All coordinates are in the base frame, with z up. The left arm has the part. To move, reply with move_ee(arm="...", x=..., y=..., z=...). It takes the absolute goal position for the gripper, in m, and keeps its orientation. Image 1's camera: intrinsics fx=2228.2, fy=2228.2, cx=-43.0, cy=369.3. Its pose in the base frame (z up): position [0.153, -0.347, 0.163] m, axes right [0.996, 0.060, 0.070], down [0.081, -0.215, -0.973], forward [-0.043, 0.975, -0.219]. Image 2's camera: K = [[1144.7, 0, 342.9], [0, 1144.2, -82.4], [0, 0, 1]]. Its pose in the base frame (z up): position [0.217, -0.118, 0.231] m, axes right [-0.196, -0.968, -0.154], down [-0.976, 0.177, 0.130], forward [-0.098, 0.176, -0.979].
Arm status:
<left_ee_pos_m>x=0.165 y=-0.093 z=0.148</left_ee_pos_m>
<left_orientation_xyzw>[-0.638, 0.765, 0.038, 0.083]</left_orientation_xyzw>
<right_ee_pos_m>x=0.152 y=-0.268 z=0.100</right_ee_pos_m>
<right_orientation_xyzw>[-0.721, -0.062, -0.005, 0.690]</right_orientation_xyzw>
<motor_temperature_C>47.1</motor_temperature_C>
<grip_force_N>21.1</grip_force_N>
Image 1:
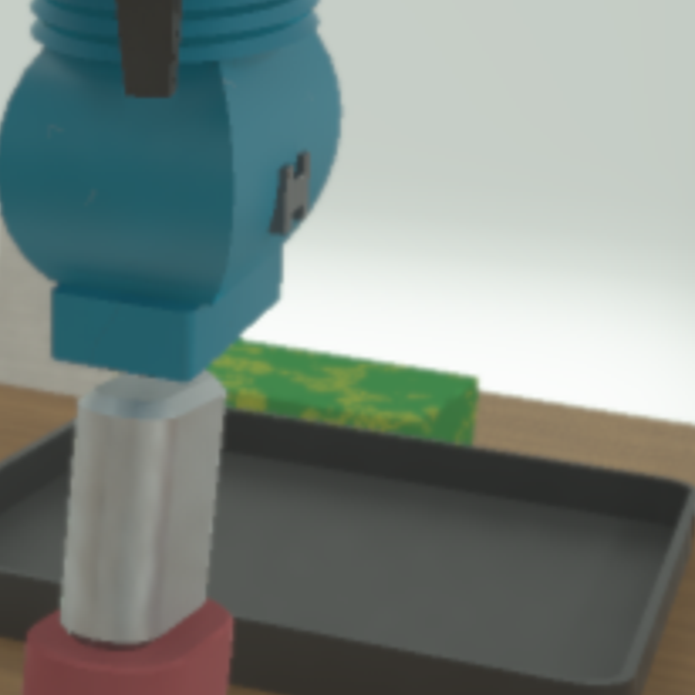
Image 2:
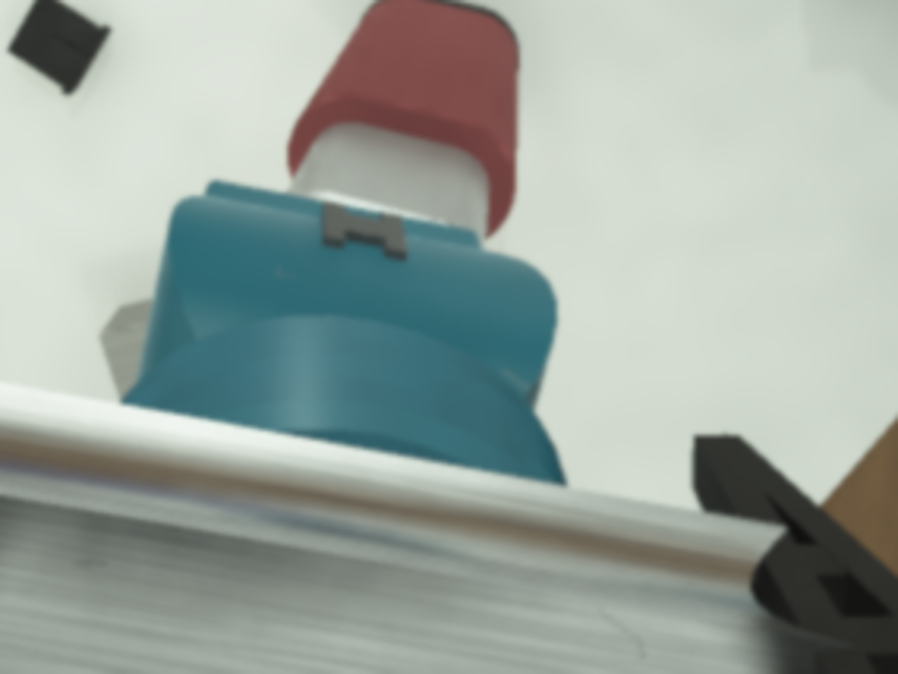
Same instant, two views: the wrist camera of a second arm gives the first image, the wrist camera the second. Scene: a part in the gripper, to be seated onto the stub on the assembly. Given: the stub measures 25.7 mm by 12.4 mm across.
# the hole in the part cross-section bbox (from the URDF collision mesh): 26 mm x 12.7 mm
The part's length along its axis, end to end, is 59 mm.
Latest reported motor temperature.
47.1 C
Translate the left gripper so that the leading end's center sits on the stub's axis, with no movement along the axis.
move_ee(arm="left", x=0.164, y=-0.097, z=0.148)
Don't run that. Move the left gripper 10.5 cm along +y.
move_ee(arm="left", x=0.165, y=0.012, z=0.148)
